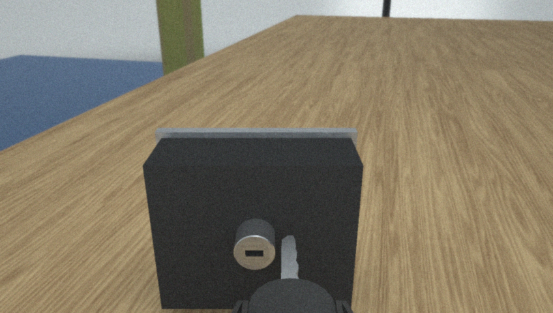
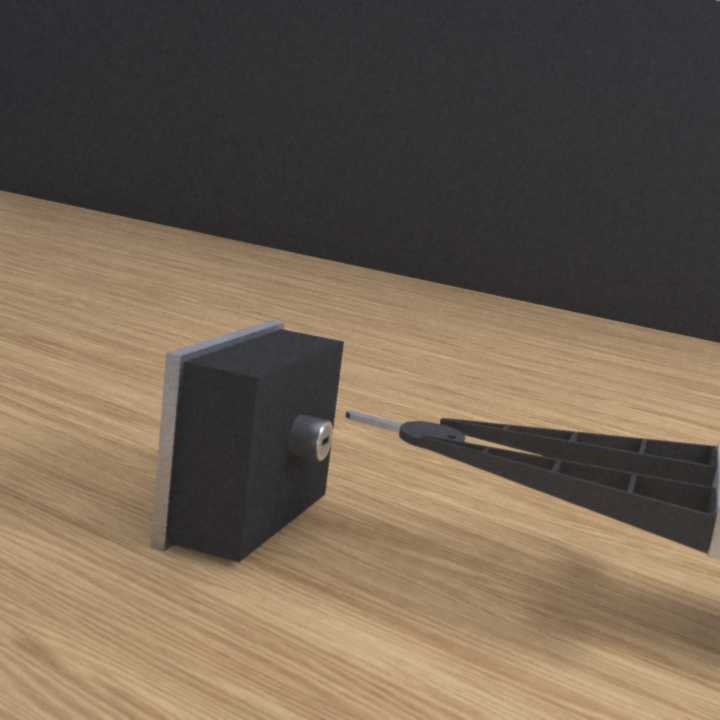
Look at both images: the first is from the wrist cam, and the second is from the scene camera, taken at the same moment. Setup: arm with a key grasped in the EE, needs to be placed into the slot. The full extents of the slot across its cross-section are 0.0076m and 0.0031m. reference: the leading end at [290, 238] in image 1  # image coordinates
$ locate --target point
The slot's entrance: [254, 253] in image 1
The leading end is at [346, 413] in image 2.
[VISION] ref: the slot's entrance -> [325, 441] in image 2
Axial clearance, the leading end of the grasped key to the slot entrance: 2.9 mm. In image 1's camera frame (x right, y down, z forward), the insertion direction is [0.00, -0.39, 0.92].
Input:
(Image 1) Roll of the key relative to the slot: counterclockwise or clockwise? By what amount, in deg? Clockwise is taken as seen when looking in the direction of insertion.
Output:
0°

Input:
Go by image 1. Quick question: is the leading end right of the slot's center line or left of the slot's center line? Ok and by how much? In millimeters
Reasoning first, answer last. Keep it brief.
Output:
Leading end at [290, 238], slot at [254, 253]
Gap along the axis ≈ 2.9 mm
Pushed straight in, it lands at [290, 234]
Its miss has a component of 35.5 px right
Scale that way ≈ 2.42 px/mm
Offset = 35.5 / 2.42 = 14.7 mm
=> Right, 14.7 mm

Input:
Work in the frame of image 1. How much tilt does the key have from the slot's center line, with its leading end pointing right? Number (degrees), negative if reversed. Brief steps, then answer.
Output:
Leading end at [290, 238]
30 mm back along its center line: [291, 290]
If it were straight, that would be at [293, 288]
The difference has a component of 1.5 px left
At about 2.94 px/mm, that's 1.5 / 2.94 = 0.5 mm
Its rear end leans asin(0.5 / 30) = 1° that way, so its leading end points right
=> 1

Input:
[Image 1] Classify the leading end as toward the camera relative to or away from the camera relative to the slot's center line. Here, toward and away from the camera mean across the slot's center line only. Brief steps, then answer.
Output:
Image 1: leading end at [290, 238], slot at [254, 253]
Image 2: leading end at [346, 413], slot at [325, 441]
Let g be the gap along the axis, d the offset away from image 1's camera, and s the offset to the right in image 1
s ≈ 14.7 mm
In image 1 it looks -7.0 mm out along the axis: 0.59 g + 0.81 d - 0.05 s = -7.0
In image 2 it looks 6.3 mm out along the axis: 0.95 g + 0.1 d + 0.31 s = 6.3
Solving: g = 2.9 mm, d = -9.8 mm
=> Toward

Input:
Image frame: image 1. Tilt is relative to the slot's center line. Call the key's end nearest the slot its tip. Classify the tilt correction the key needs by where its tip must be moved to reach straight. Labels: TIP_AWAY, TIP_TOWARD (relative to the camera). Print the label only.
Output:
TIP_AWAY

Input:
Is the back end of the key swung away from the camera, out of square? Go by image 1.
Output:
Yes
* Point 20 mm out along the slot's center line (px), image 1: [251, 285]
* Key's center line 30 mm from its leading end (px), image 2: [410, 430]
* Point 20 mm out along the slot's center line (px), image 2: [369, 451]
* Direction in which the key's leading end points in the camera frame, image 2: [-0.92, -0.22, 0.32]
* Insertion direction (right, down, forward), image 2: [-0.93, -0.19, 0.31]
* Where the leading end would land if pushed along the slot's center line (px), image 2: [340, 412]

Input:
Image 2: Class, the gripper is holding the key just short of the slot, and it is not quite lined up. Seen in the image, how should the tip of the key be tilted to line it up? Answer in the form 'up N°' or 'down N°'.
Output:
down 2°

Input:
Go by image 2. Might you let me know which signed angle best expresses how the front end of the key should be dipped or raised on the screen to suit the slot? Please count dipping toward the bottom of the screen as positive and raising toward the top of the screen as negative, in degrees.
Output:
+2°
